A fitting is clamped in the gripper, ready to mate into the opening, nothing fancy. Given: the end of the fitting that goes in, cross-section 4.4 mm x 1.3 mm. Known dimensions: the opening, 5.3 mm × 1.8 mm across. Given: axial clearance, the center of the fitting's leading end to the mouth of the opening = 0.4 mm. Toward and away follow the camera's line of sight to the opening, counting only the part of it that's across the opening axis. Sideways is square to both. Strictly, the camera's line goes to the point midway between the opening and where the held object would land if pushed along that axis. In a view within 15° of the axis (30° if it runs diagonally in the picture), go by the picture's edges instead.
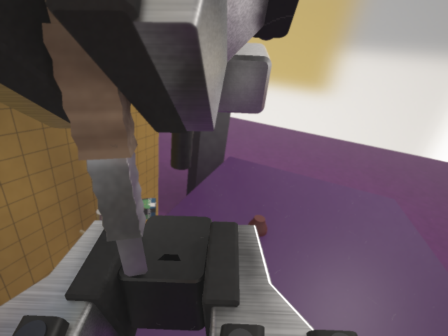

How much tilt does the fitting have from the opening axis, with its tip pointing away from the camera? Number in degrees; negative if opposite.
+1.3

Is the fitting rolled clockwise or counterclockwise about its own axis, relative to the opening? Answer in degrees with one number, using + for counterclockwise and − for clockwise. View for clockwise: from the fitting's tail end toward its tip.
+13.0

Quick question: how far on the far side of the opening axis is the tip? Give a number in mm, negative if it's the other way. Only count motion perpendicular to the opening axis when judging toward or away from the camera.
-2.0
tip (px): [137, 273]
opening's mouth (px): [170, 257]
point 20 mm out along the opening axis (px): [160, 177]
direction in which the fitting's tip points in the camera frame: [-0.02, 0.90, 0.43]
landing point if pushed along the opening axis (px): [137, 274]
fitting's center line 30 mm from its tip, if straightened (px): [106, 126]
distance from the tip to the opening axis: 7.1 mm
